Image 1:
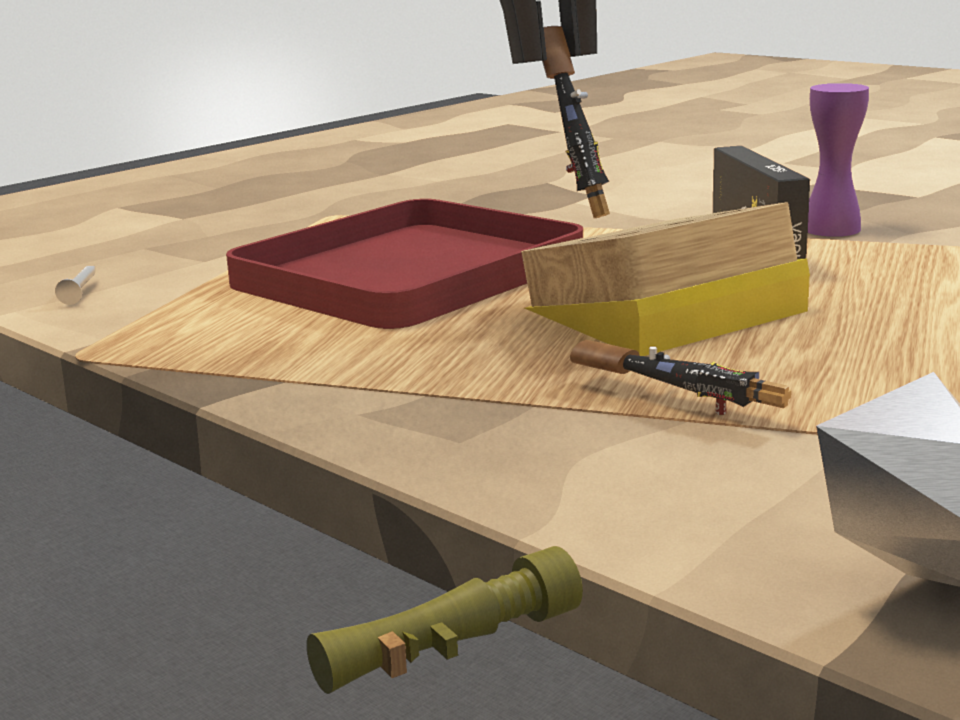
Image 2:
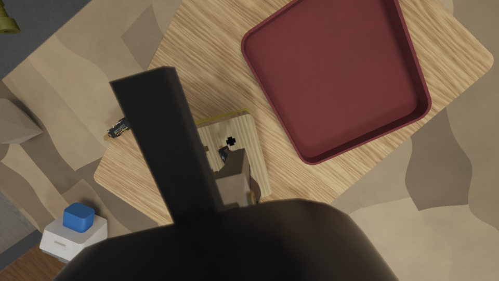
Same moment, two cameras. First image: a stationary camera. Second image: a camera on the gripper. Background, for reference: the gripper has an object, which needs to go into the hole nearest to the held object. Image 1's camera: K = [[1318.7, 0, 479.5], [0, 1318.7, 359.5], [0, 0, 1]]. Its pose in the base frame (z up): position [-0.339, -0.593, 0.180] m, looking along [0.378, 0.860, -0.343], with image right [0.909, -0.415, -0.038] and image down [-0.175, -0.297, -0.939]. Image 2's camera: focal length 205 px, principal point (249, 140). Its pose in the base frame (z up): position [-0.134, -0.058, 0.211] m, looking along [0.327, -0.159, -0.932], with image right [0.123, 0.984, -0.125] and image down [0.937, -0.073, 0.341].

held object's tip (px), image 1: (601, 215)
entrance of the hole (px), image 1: (588, 239)
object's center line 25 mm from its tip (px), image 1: (585, 160)
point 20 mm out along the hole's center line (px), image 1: (580, 193)
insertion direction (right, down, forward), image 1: [0.19, 0.98, 0.11]
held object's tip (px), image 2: (222, 149)
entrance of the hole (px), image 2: (230, 141)
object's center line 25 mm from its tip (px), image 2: (228, 157)
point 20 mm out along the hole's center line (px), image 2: (232, 147)
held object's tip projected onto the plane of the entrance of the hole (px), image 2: (221, 146)
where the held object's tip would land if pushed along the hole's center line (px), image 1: (605, 236)

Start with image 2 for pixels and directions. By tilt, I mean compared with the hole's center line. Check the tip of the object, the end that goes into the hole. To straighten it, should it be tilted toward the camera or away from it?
Toward the camera

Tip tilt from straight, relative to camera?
2° away from the camera.

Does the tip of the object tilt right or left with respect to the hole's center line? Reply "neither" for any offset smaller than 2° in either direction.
left

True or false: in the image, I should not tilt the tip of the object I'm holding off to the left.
True

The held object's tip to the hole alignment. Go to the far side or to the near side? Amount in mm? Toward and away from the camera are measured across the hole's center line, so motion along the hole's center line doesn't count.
near side, 3.7 mm

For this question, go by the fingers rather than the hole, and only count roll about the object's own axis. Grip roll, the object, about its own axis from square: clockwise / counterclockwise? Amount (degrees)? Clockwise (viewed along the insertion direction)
Hard to tell from this view: probably between 1° clockwise and 29° counterclockwise. I'd look again from closer, or from another side.

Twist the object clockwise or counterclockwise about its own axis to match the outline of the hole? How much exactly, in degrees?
Unclear from this view: probably between 28° clockwise and 3° counterclockwise. I'd look again from closer, or from another side.
